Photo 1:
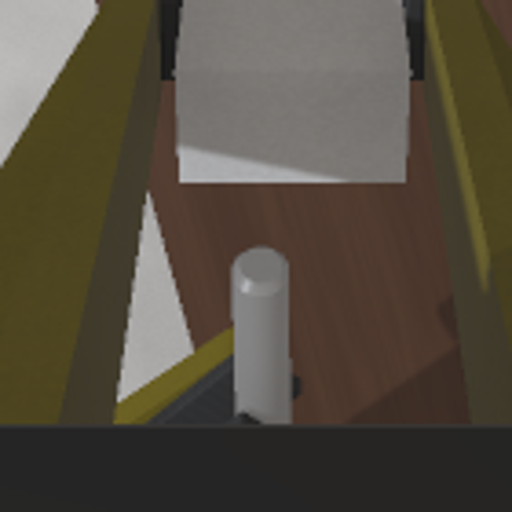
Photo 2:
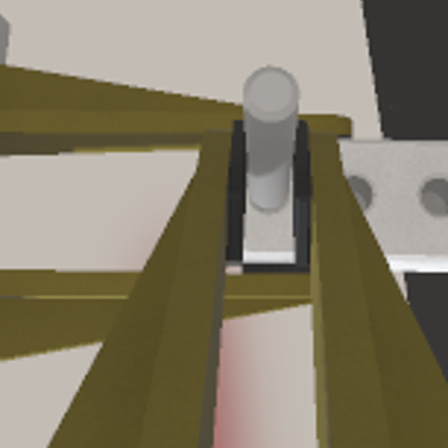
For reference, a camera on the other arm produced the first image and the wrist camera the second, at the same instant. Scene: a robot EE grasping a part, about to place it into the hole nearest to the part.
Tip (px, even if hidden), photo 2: [269, 190]
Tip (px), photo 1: [260, 265]
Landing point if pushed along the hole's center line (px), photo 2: [269, 214]
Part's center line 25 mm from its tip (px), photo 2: [270, 159]
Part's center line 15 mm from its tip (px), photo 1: [261, 347]
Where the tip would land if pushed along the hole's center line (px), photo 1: [258, 109]
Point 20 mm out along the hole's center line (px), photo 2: [269, 171]
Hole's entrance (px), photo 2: [268, 191]
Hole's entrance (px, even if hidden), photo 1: [298, 110]
